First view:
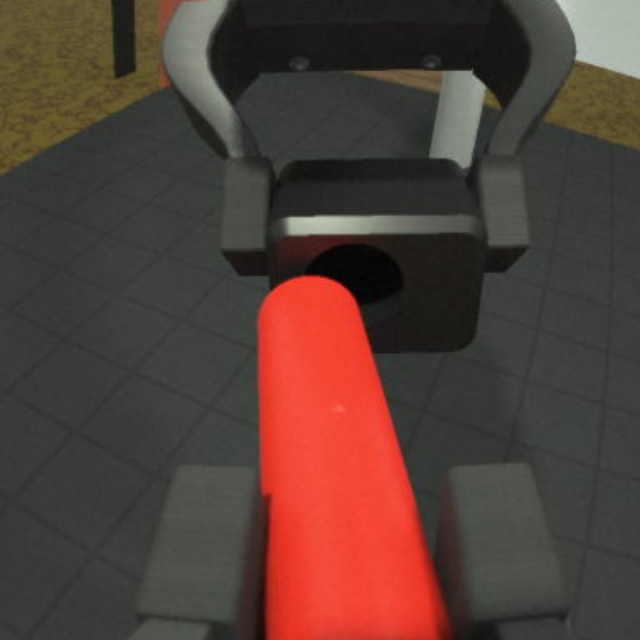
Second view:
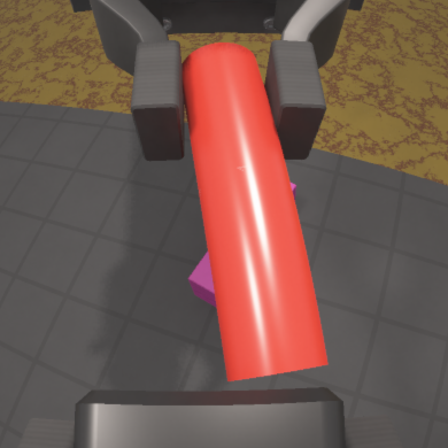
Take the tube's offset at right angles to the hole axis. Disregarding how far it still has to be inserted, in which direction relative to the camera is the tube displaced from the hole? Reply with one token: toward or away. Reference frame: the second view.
away

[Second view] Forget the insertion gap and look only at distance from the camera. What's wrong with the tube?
Too far from the camera.

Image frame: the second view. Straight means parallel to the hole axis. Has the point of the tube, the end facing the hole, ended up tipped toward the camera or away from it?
Away from it

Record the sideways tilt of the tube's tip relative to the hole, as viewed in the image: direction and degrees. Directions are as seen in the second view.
Right, 7°

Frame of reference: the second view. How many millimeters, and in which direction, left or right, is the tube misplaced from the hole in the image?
7 mm, right

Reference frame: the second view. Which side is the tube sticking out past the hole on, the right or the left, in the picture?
right
